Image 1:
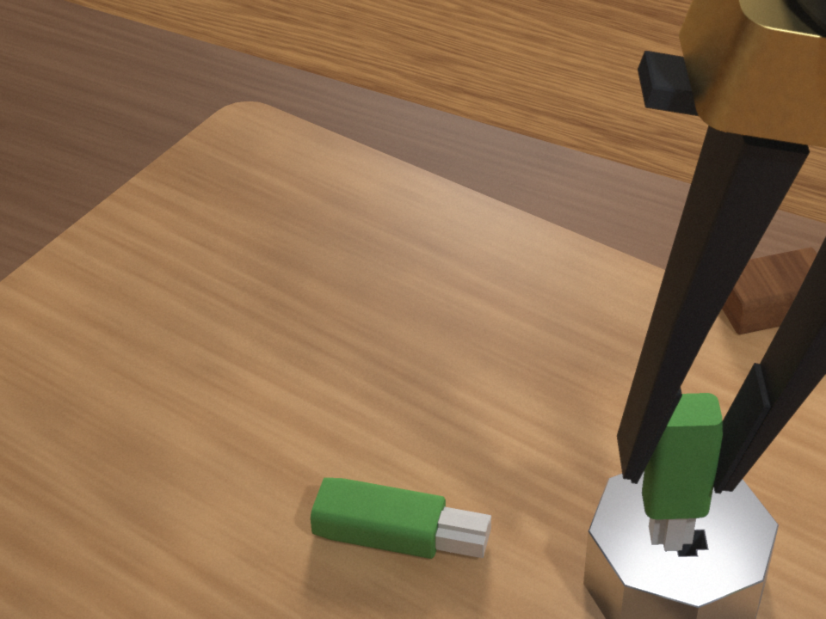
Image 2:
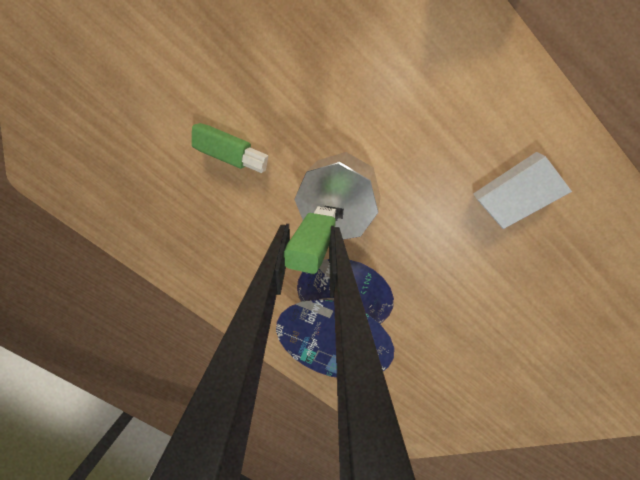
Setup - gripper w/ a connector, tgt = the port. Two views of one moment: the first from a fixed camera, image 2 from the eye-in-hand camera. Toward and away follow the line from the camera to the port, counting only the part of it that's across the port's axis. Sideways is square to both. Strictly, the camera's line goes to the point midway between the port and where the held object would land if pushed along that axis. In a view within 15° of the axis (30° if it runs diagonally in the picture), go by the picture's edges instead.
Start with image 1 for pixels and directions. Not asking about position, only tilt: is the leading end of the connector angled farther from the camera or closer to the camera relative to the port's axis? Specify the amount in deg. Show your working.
If it were straight, the connector would be seen about 38° from end-on
It's seen about 38° from end-on
Its tail end leans 38 - 38 = 0°
=> 0°
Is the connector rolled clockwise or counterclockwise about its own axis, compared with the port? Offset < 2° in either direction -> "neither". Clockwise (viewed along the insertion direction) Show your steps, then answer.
Across its leading end, its midline runs from [649, 536] to [690, 534]
Matched to the port, that would run from [649, 536] to [690, 534]
So it's rolled about 0°
=> neither
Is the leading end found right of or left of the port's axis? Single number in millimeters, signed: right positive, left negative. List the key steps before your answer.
Leading end at [670, 535], port at [685, 540]
Gap along the axis ≈ 2.1 mm
Pushed straight in, it lands at [669, 540]
Its miss has a component of 15.5 px left
Scale that way ≈ 3.55 px/mm
Offset = 15.5 / 3.55 = 4.4 mm
=> -4.4
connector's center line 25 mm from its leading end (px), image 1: [678, 479]
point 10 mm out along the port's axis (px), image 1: [688, 518]
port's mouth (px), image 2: [333, 212]
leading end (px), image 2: [326, 212]
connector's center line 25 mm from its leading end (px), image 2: [316, 231]
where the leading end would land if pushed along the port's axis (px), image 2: [327, 210]
